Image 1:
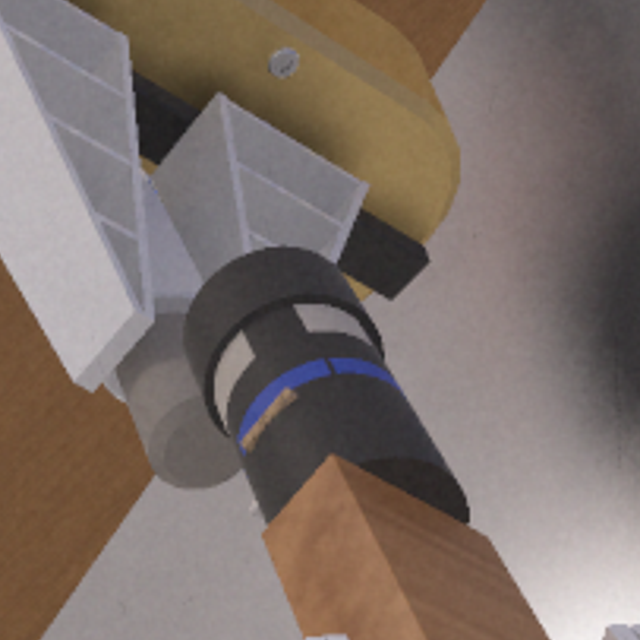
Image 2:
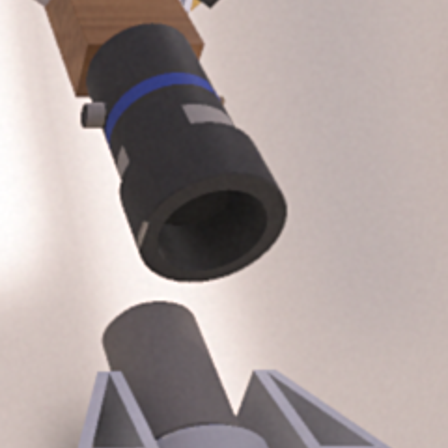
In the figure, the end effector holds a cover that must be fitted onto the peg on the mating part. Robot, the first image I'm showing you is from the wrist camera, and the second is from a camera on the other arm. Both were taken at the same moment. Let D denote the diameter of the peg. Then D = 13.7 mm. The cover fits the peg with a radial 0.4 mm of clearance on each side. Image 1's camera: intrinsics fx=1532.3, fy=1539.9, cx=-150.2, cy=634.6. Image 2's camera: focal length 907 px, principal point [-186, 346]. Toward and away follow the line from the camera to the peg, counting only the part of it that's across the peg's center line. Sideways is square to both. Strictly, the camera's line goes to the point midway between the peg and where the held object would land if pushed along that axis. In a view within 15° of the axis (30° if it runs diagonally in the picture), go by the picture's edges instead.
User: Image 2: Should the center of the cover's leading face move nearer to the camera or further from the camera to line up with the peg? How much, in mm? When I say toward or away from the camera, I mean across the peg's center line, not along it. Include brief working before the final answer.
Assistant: Image 2: leading end at [211, 232], peg at [145, 325]
Image 1: leading end at [267, 324], peg at [205, 450]
Let g be the gap along the axis, d the offset away from image 2's camera, and s the offset to the right in image 2
s ≈ 12.8 mm
In image 2 it looks 9.4 mm out along the axis: 0.77 g - 0.64 d + 0.04 s = 9.4
In image 1 it looks 12.0 mm across the axis (right is positive): -1.0 d - 0.04 s = 12.0
Solving: g = 1.1 mm, d = -12.5 mm
Answer: Further, 12.5 mm

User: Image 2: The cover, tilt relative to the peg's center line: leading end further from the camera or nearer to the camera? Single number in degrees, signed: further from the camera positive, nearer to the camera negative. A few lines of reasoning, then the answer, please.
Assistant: Leading end at [211, 232]
50 mm back along its center line: [128, 48]
If it were straight, that would be at [124, 44]
The difference has a component of 5.8 px further from the camera
At about 4.78 px/mm, that's 5.8 / 4.78 = 1.2 mm
Its rear end leans asin(1.2 / 50) = 1° that way, so its leading end points nearer to the camera
Answer: -1

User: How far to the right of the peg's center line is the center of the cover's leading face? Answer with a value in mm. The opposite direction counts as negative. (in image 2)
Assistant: 12.8
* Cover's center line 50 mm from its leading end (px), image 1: [399, 584]
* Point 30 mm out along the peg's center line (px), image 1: [270, 597]
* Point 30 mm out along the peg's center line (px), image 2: [101, 199]
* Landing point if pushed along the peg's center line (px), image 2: [214, 237]
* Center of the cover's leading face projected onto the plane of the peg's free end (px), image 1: [264, 320]
